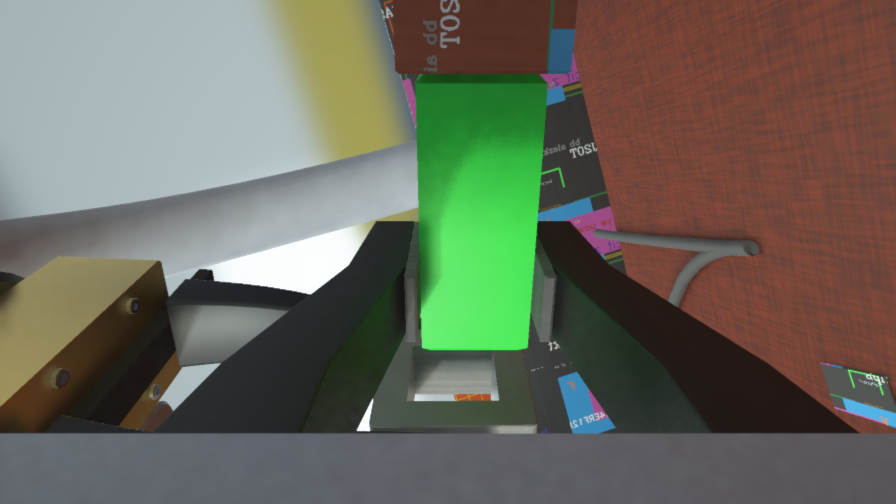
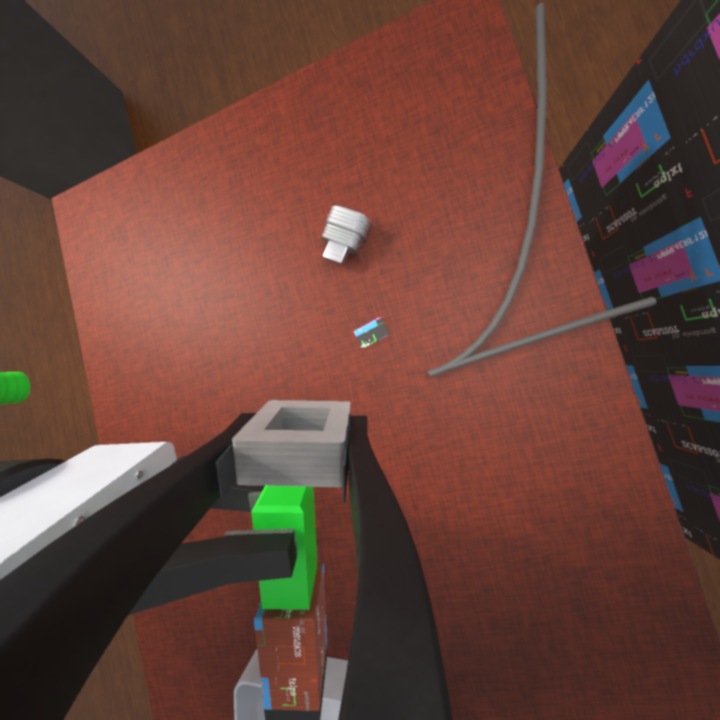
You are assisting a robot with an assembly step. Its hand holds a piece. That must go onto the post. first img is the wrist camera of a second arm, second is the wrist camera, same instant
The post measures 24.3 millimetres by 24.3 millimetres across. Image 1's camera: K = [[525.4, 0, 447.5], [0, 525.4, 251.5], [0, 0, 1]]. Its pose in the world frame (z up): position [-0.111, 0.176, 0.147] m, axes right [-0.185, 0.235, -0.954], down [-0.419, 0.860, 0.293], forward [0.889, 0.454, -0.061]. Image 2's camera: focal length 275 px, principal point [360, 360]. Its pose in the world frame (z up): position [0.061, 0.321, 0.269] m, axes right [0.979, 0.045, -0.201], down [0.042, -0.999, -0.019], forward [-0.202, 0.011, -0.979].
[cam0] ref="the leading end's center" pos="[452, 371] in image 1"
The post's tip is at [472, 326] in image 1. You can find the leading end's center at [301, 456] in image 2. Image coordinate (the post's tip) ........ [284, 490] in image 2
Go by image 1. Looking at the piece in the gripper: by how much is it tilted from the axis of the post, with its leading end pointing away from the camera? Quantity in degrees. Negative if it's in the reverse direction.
-1
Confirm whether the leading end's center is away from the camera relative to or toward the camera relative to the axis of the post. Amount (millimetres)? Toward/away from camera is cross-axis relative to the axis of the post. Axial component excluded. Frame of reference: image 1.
11 mm away
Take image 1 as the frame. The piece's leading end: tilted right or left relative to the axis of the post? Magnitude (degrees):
1° left
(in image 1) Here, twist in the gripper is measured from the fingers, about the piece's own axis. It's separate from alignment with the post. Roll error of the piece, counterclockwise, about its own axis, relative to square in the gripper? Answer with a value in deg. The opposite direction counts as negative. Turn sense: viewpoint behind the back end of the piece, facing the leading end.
0
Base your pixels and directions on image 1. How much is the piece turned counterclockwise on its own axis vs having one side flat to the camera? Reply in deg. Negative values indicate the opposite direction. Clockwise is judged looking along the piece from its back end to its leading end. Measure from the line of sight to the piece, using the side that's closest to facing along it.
0
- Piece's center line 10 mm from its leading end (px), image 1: [452, 397]
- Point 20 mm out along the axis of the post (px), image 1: [470, 388]
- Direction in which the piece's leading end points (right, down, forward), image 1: [-0.01, -0.90, -0.44]
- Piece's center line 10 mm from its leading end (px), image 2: [301, 436]
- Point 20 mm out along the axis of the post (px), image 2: [281, 455]
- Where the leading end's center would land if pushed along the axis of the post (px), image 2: [304, 497]
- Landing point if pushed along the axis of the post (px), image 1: [452, 303]
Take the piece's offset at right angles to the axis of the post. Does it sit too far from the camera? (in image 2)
No.
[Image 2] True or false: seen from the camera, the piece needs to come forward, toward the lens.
False
